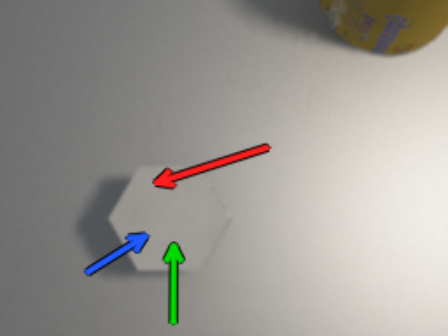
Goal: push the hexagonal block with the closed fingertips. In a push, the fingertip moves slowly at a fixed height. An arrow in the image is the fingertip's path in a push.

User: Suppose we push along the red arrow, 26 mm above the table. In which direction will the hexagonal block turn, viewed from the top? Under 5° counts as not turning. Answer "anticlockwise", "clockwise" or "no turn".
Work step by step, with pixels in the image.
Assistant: The push goes from (267, 147) to (157, 182).
In the image, it goes mostly left.
The center of mass is at (174, 219).
The push's line passes above the center of mass.
Pushing left, above the center of mass, turns it counterclockwise.
Answer: anticlockwise
